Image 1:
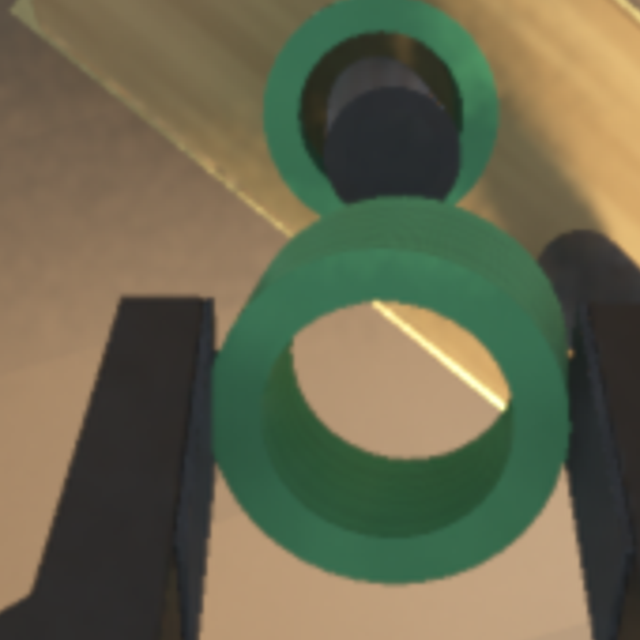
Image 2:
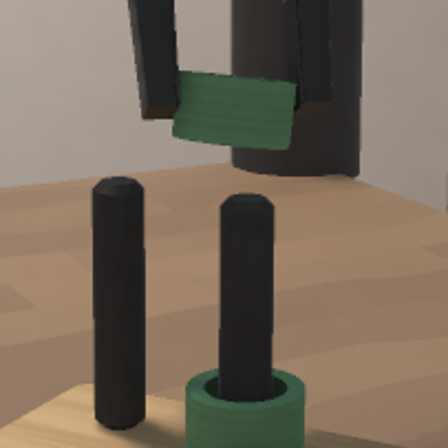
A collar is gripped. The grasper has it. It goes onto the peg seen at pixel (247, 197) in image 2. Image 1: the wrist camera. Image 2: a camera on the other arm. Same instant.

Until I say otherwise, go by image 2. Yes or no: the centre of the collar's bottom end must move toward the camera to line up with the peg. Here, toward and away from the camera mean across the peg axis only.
Yes
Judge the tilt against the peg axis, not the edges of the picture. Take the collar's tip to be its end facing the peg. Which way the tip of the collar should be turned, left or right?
It should be turned to the right.
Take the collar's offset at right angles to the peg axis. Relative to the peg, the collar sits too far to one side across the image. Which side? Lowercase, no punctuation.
left
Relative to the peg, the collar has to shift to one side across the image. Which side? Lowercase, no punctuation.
right
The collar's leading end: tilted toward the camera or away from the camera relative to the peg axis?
Toward
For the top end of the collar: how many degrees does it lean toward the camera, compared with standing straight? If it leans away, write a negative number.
-8°
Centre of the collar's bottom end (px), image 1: [404, 354]
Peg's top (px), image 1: [393, 158]
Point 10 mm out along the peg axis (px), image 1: [397, 172]
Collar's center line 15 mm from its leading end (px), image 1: [387, 420]
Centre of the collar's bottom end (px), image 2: [230, 142]
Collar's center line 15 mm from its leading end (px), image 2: [237, 80]
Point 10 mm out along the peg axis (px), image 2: [247, 155]
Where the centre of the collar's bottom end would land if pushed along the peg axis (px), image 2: [230, 182]
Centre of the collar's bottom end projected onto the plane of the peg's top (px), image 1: [400, 329]
